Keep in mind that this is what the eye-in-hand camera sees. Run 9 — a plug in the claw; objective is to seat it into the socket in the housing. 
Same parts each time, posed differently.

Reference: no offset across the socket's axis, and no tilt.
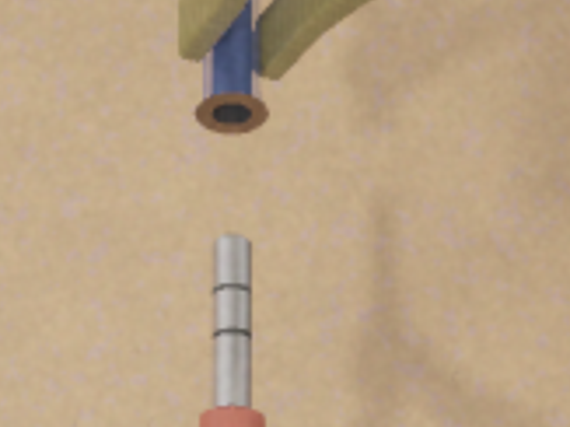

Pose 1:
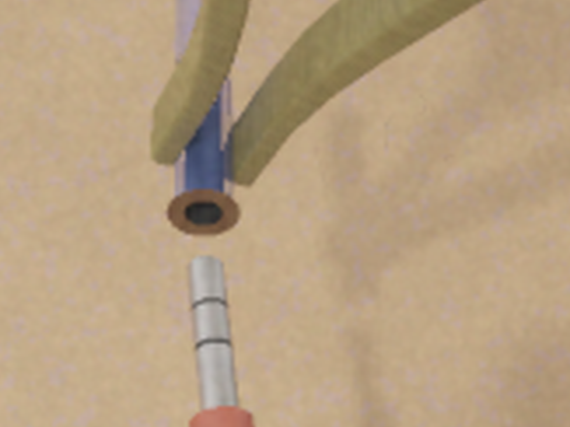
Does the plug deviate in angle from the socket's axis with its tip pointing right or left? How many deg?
Left, 5°

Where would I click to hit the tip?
(204, 262)

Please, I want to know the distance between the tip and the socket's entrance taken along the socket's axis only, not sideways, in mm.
7.2 mm

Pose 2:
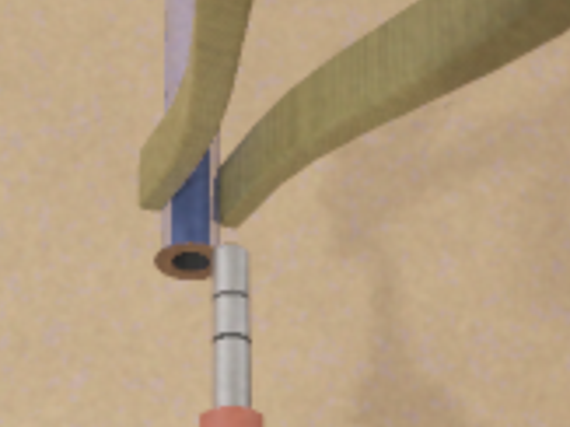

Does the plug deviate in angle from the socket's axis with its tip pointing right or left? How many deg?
0°

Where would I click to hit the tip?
(230, 250)

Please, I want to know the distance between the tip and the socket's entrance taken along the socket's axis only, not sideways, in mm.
0.2 mm

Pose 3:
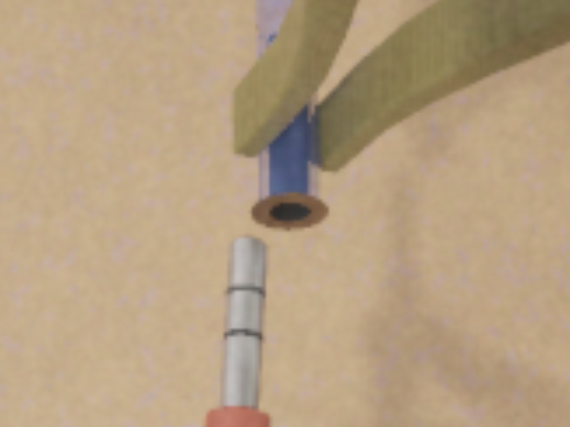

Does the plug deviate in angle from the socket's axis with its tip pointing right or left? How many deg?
Right, 3°

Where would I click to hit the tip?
(248, 241)

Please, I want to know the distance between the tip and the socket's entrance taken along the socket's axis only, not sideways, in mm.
2.4 mm

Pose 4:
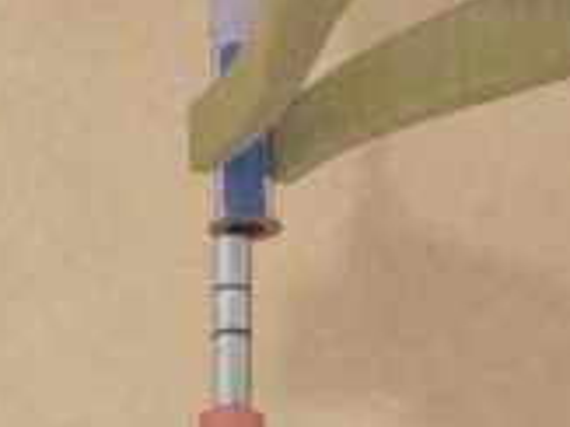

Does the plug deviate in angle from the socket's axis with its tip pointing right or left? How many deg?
Right, 2°

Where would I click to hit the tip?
(231, 239)

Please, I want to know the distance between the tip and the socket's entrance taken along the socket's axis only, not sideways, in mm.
1.7 mm

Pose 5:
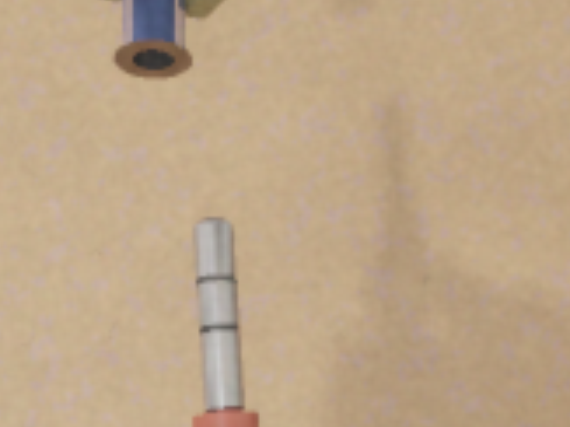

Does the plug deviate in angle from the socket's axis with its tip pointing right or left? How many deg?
Left, 4°

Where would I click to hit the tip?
(212, 221)

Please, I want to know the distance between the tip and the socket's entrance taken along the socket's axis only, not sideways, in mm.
25.6 mm

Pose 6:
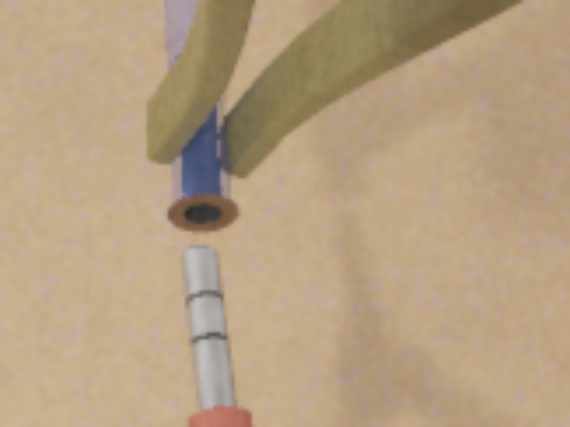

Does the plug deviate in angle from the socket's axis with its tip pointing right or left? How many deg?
Left, 3°

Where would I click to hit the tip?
(198, 251)

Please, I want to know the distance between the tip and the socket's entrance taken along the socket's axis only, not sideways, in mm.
8.6 mm

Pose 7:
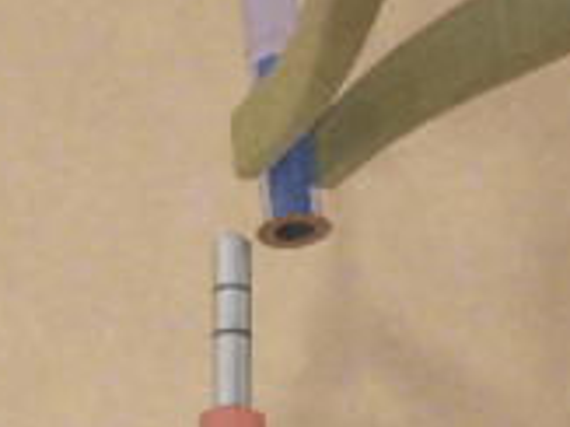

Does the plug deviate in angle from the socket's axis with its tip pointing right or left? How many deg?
Right, 5°

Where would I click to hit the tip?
(231, 239)

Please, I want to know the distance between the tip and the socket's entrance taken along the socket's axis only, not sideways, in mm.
0.3 mm
